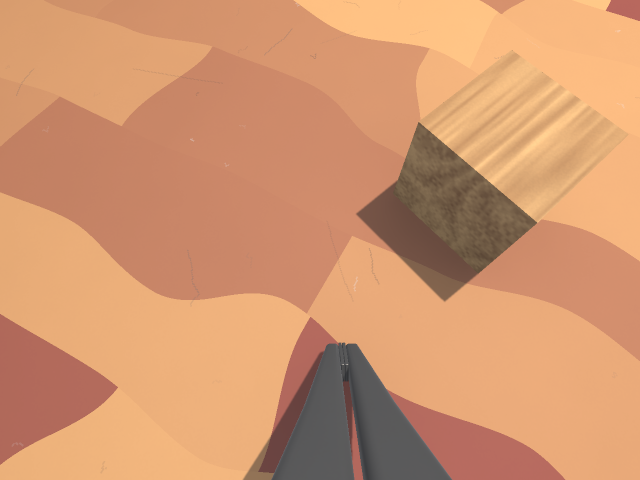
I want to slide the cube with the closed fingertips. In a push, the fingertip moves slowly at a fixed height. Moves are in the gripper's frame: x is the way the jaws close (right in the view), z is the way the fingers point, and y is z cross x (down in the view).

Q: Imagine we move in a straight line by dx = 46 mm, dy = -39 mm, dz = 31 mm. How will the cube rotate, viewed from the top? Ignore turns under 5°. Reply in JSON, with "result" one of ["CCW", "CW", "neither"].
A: {"result": "neither"}

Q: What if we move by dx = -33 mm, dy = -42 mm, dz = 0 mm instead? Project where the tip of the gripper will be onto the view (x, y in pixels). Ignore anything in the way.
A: (240, 235)

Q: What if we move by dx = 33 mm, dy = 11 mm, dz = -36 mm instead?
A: (467, 450)

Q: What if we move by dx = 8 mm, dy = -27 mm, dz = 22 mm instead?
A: (360, 257)

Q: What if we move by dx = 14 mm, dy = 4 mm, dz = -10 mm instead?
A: (384, 376)
